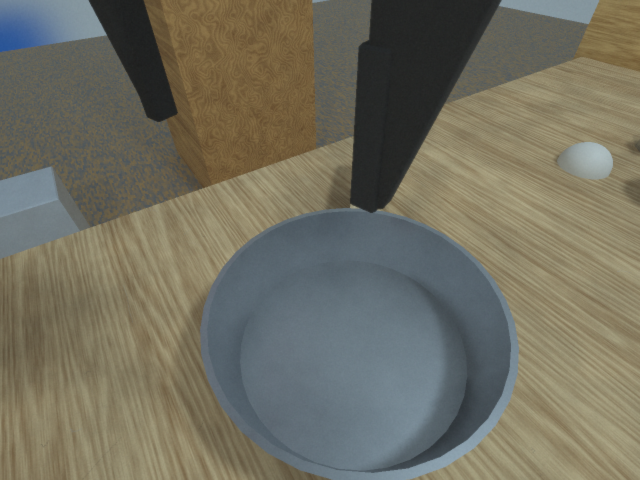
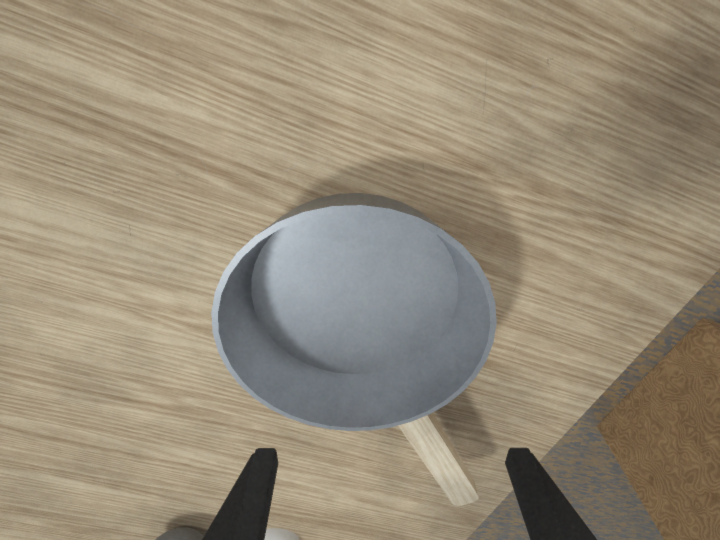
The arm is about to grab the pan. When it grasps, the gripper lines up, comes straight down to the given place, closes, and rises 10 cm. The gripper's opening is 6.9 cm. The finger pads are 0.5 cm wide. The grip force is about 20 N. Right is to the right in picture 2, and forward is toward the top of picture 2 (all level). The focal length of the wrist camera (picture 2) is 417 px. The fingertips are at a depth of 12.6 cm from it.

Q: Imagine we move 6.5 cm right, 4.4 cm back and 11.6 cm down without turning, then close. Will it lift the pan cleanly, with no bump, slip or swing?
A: No.

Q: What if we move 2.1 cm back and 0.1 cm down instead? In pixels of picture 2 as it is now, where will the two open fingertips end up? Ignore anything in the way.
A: (284, 494) and (493, 493)

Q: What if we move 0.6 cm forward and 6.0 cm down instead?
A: (300, 318) and (464, 318)

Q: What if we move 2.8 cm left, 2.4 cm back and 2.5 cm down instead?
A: (220, 437) and (401, 436)

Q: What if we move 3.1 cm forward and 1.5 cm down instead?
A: (275, 343) and (509, 342)

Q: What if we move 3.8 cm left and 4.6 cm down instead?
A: (199, 353) and (374, 353)

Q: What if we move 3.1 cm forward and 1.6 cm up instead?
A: (253, 429) and (550, 429)

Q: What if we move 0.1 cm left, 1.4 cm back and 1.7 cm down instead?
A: (288, 437) and (483, 437)
